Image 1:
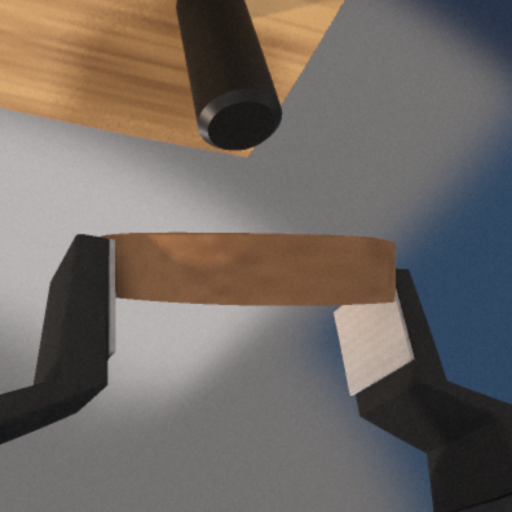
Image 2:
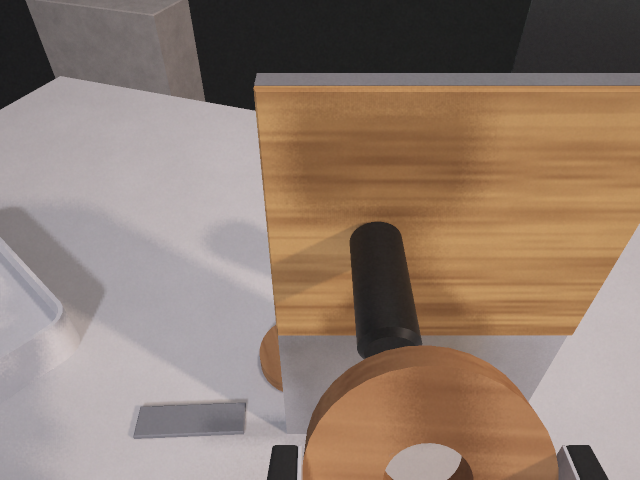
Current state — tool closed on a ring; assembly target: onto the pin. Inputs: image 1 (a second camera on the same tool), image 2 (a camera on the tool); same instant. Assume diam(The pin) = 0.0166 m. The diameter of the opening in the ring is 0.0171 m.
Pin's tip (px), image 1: (241, 127)
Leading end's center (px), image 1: (245, 247)
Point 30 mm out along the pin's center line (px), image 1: (273, 258)
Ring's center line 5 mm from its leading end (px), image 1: (244, 277)
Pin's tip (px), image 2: (390, 352)
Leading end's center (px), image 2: (420, 452)
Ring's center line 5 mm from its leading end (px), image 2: (424, 468)
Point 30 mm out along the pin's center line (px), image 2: (406, 474)
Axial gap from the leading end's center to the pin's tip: 26 mm
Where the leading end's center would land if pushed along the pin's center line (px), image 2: (403, 346)
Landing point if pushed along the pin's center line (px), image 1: (222, 132)

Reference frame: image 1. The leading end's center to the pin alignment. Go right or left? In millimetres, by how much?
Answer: Right, 4 mm

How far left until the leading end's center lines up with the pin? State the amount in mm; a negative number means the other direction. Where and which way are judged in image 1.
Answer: -4

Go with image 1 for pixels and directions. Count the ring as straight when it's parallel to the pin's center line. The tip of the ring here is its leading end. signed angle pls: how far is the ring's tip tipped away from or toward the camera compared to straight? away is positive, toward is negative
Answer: -28°

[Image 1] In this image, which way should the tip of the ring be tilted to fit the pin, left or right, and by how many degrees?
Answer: Left, 14 degrees

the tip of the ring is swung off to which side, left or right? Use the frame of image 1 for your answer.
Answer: right

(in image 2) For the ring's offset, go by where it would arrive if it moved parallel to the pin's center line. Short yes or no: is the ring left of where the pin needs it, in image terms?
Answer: No
